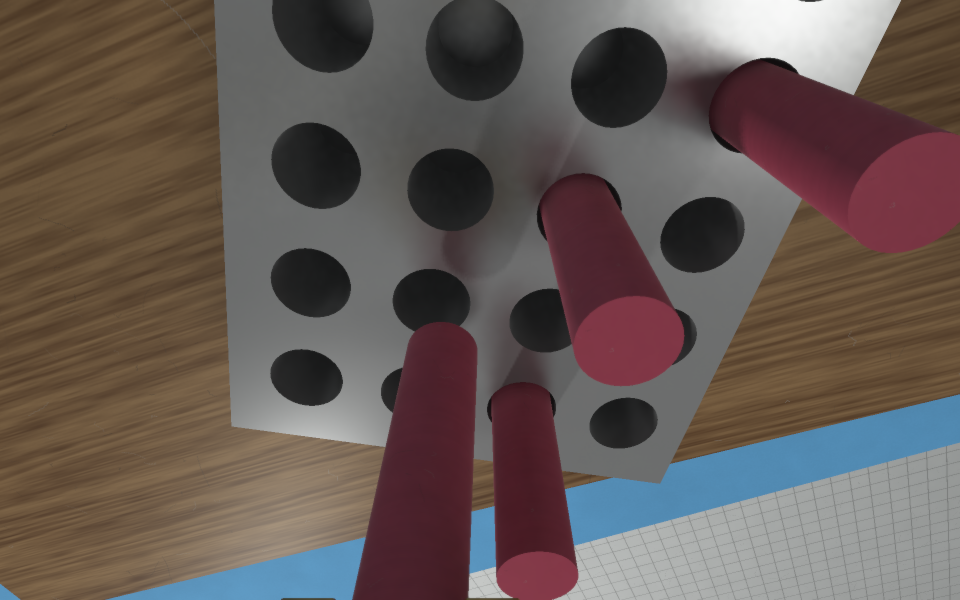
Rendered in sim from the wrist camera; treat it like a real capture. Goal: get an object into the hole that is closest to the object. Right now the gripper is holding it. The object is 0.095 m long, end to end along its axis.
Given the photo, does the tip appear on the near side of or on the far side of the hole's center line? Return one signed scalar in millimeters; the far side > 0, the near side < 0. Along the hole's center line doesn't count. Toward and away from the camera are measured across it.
6.4

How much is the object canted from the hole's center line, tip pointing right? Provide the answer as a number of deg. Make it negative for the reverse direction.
1

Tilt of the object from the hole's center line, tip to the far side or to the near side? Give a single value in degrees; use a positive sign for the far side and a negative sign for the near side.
0

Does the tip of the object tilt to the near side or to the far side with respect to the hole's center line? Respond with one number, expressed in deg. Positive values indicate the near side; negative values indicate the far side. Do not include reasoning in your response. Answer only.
0

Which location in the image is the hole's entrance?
[431, 303]

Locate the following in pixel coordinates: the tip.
[442, 351]

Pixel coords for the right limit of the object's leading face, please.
[477, 355]

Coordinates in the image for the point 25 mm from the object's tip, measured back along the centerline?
[433, 422]

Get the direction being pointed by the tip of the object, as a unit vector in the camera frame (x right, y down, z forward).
[0.02, -0.51, 0.86]

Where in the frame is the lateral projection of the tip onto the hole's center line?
[428, 328]

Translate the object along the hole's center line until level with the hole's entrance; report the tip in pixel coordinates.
[444, 325]
